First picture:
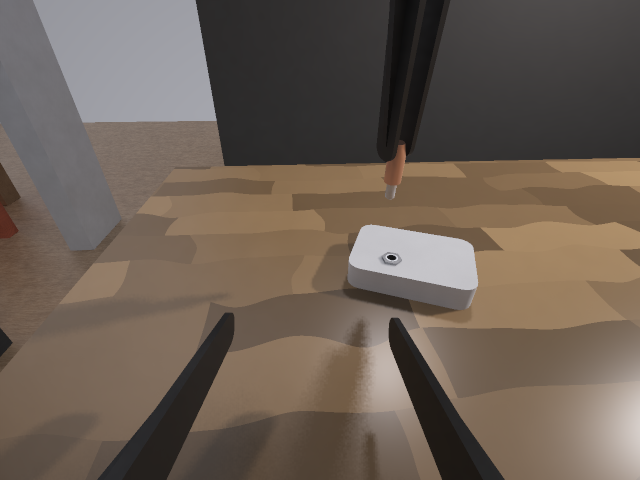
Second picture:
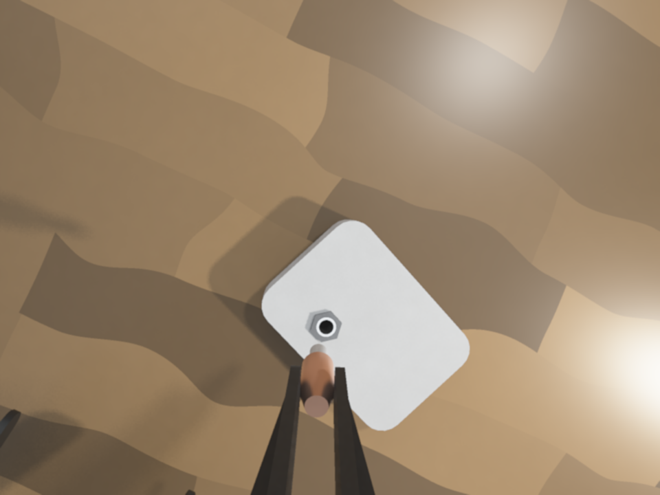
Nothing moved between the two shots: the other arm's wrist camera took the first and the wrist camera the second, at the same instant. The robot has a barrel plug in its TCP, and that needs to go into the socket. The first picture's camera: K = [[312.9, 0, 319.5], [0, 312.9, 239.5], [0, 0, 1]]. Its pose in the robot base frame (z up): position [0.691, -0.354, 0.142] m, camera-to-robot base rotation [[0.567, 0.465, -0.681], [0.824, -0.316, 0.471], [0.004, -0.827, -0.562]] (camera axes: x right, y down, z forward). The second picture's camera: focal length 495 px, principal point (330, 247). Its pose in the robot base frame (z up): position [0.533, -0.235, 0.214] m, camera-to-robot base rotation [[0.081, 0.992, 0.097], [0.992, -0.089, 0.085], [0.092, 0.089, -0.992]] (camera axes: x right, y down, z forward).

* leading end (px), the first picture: (389, 197)
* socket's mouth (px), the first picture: (391, 257)
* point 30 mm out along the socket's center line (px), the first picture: (398, 217)
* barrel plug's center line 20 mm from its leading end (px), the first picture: (394, 166)
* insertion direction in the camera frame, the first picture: [0.00, 0.83, 0.56]
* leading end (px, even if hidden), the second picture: (318, 350)
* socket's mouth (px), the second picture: (326, 327)
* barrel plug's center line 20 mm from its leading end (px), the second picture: (317, 380)
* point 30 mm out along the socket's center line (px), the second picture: (333, 348)
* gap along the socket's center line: 43 mm
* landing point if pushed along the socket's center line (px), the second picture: (310, 318)
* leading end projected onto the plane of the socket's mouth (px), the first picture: (380, 257)
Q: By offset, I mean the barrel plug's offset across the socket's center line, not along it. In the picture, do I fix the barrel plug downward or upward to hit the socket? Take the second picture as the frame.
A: Fix it downward in the picture.
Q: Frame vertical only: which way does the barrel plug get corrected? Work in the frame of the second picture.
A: Toward the bottom
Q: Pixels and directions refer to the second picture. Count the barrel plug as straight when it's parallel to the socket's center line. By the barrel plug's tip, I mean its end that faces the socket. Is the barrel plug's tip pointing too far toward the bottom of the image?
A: No
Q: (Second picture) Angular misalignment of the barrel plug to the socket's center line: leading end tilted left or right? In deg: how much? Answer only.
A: right, 5°
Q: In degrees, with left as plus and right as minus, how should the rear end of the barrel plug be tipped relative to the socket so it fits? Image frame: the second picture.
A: -5°
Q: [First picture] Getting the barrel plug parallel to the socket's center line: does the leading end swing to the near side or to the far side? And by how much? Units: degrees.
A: near side, 8°
